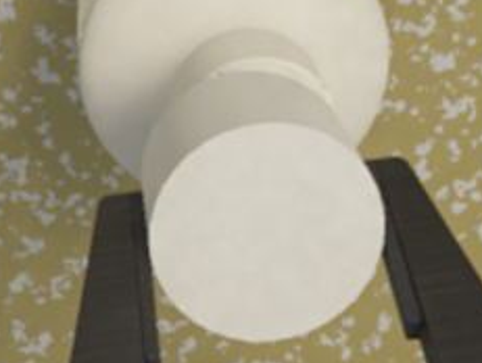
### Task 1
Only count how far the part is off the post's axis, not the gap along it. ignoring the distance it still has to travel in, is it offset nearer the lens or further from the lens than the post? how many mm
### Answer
nearer the lens, 2.4 mm
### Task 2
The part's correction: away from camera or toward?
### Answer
Away from the camera.
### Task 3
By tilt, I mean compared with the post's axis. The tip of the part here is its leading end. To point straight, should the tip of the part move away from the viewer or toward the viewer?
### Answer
toward
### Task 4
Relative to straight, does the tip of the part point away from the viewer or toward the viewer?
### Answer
away
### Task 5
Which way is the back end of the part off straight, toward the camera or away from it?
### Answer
Toward the camera, by 2.2°.
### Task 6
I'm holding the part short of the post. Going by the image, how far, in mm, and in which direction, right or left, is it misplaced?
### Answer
3.0 mm, left
